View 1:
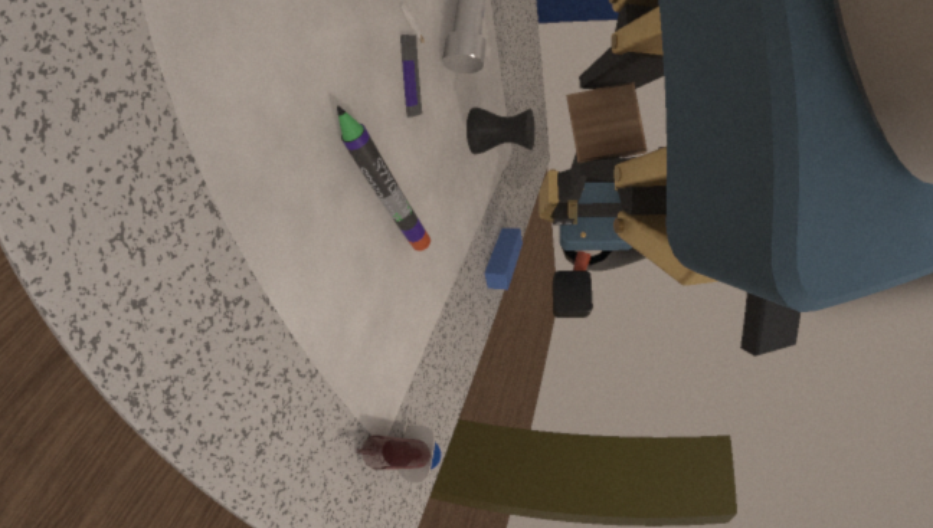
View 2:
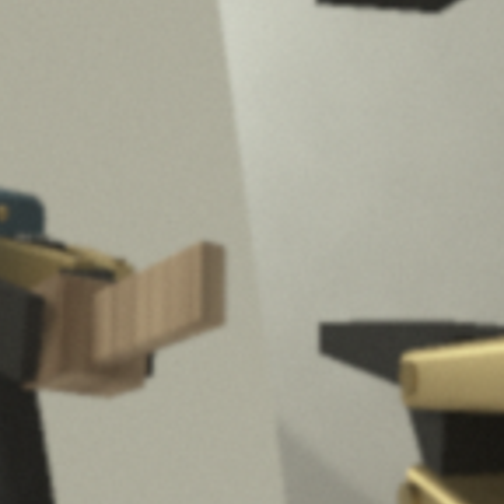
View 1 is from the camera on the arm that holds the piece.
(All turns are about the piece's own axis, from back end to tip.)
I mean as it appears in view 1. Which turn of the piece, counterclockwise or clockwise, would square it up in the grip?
clockwise

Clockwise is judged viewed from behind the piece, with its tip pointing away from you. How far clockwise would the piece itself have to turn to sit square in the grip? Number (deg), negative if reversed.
10

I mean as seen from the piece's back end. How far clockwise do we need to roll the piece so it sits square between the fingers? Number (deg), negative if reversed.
10

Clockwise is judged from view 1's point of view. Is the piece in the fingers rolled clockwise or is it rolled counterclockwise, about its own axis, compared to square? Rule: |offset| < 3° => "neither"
counterclockwise
